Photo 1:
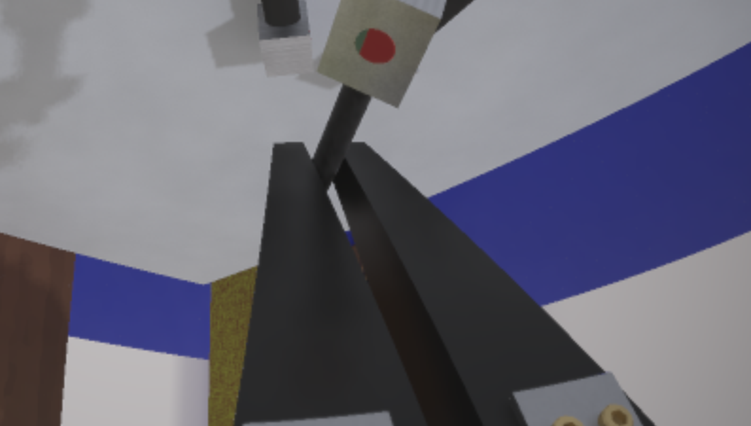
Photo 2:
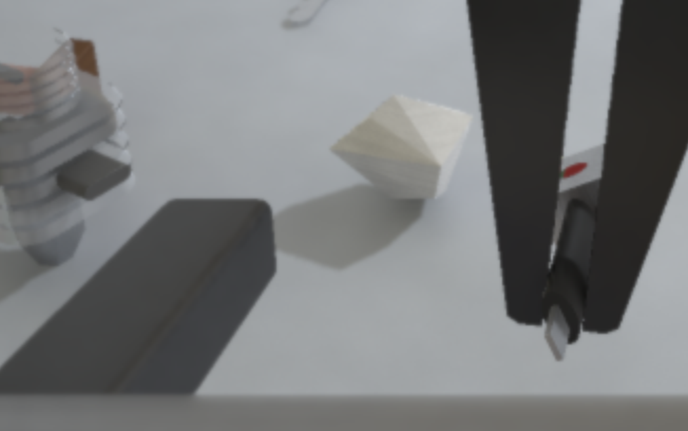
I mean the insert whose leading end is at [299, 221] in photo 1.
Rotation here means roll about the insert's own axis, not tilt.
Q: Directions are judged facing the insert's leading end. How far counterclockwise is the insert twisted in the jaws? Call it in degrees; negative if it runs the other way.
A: 30
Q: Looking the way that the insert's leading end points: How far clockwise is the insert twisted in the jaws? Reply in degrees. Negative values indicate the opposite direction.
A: 30
